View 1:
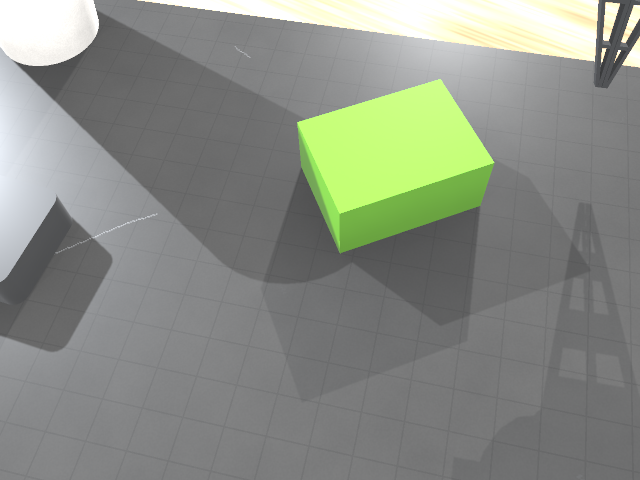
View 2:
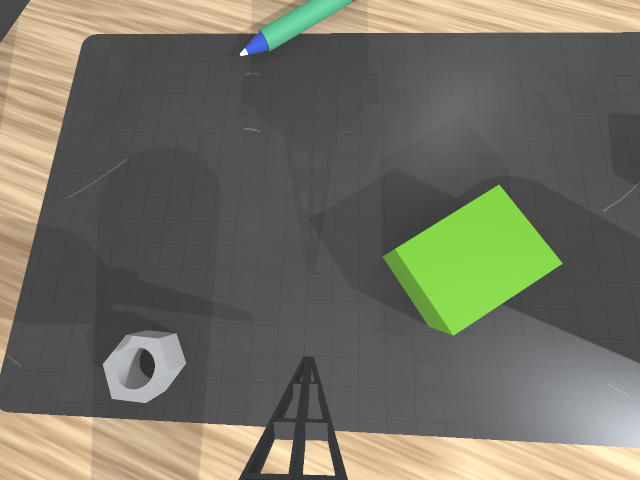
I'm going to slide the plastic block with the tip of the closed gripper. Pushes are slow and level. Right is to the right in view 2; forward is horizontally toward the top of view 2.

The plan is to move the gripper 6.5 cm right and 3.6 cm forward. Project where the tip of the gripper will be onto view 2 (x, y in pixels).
(434, 285)

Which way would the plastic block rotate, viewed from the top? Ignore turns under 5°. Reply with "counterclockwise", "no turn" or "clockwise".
no turn
